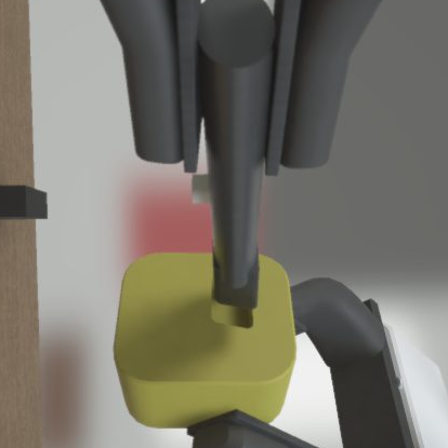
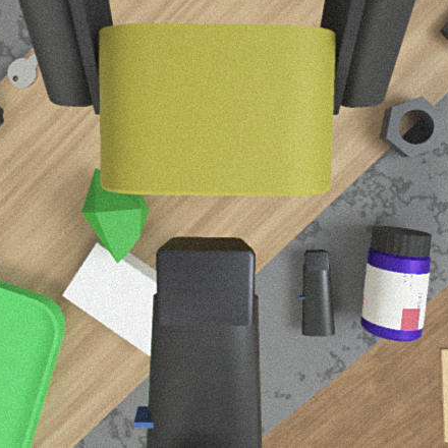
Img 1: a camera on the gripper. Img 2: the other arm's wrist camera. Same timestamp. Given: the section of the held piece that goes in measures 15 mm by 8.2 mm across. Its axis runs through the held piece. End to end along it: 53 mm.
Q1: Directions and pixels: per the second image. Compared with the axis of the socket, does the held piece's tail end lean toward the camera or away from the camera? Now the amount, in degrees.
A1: Away, 3 degrees
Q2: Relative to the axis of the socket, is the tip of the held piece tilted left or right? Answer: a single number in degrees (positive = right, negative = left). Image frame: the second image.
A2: 0
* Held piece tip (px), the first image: (234, 280)
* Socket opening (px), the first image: (231, 297)
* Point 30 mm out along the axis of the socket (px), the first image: (238, 198)
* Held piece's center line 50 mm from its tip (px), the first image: (234, 47)
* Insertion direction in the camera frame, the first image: [-0.02, 0.65, 0.76]
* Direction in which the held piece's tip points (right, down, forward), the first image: [0.03, 0.66, 0.75]
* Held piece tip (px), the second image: (206, 243)
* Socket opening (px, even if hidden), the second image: (192, 184)
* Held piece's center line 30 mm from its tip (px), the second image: (204, 420)
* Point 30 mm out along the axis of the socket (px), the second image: (191, 369)
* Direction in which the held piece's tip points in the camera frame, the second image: [0.01, -0.99, -0.14]
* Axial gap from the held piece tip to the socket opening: 9 mm
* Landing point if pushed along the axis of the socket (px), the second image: (206, 184)
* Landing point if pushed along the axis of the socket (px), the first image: (232, 306)
